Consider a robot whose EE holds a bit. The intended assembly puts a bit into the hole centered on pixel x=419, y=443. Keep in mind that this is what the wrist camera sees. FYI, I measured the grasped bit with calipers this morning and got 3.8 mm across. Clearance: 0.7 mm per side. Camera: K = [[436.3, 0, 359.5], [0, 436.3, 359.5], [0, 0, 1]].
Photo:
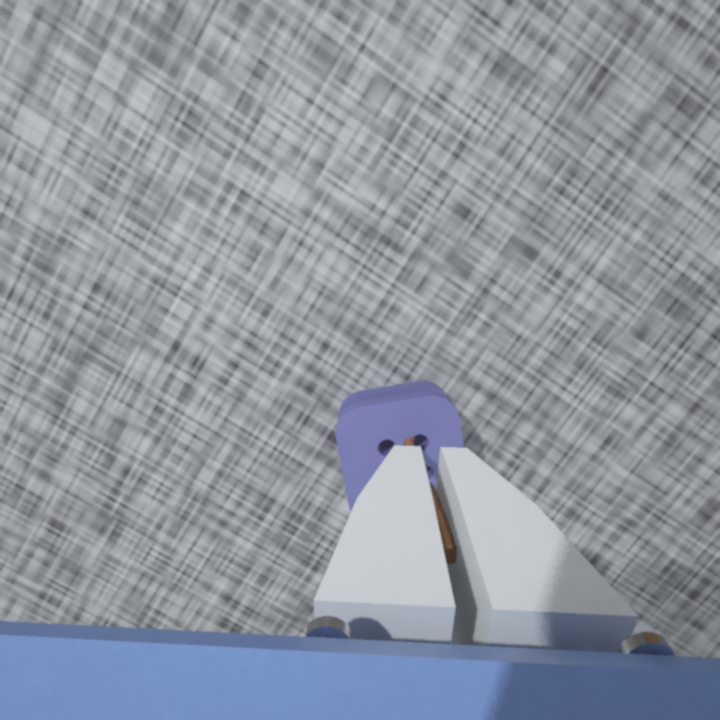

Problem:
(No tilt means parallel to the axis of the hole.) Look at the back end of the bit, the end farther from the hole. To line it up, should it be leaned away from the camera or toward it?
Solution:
Toward it
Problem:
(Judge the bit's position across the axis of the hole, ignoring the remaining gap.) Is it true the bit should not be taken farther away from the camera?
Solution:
No
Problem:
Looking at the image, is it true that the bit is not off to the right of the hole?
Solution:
Yes
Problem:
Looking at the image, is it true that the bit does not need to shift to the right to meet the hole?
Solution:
No
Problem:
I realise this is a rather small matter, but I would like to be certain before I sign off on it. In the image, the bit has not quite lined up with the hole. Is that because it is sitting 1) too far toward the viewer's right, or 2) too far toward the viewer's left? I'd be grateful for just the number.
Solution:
2
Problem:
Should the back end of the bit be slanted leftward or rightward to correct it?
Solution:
It should be slanted leftward.
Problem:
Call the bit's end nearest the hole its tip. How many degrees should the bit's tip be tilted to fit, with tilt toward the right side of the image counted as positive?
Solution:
2°
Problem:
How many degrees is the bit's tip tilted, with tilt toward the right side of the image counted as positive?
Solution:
-2°
